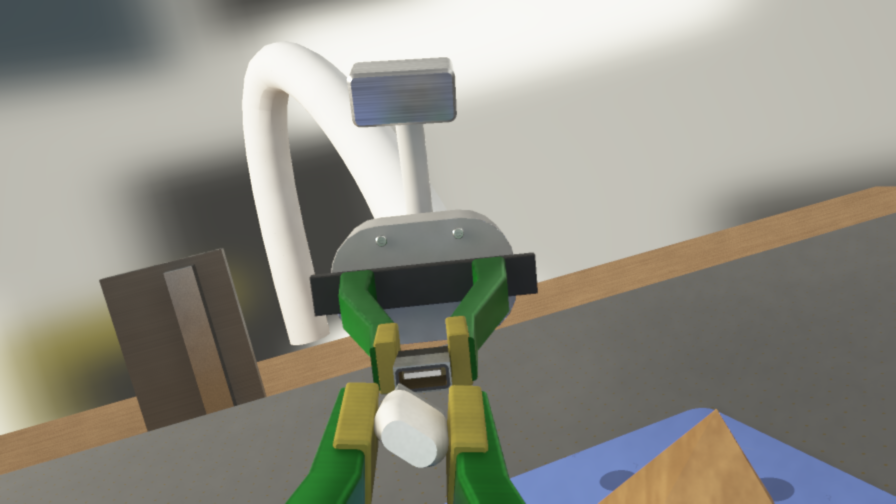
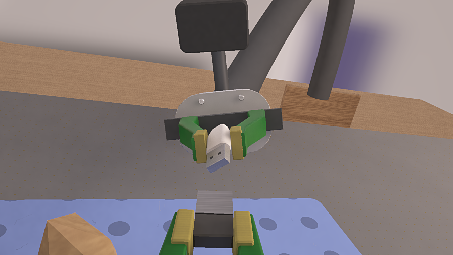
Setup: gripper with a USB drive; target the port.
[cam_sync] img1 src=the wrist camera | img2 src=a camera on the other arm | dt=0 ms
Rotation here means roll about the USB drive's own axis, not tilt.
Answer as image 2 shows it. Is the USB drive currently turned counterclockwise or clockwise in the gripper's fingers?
Counterclockwise
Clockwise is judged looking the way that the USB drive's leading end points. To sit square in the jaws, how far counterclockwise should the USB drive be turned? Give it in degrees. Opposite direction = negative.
30
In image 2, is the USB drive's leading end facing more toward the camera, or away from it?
Toward
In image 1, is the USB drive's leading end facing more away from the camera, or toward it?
Away
